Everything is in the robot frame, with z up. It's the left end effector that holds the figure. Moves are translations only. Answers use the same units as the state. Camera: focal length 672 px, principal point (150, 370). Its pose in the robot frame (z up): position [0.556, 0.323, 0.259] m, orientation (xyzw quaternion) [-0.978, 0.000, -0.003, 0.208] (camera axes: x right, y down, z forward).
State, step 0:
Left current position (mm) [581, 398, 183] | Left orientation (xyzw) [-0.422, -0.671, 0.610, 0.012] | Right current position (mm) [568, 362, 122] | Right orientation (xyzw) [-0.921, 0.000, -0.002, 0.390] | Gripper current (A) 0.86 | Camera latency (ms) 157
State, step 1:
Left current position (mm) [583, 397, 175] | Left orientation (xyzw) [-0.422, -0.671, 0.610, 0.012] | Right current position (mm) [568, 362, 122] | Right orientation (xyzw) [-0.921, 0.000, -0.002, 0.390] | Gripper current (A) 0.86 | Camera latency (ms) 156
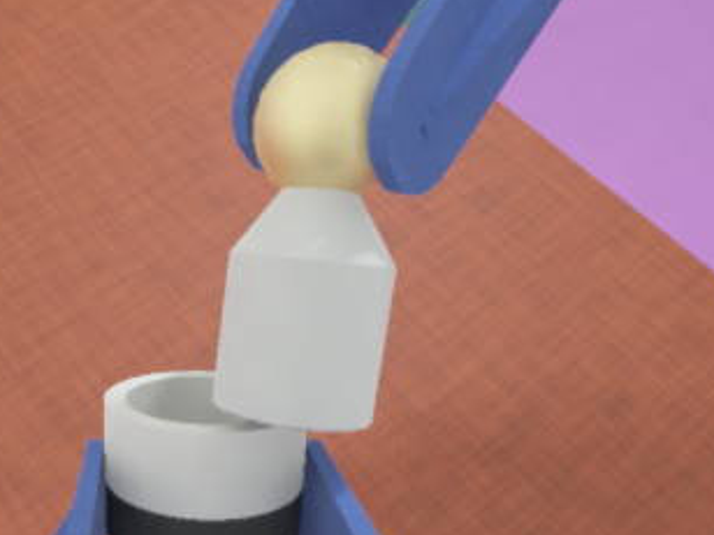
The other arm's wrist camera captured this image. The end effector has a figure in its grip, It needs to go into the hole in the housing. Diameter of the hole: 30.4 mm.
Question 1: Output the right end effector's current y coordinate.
362
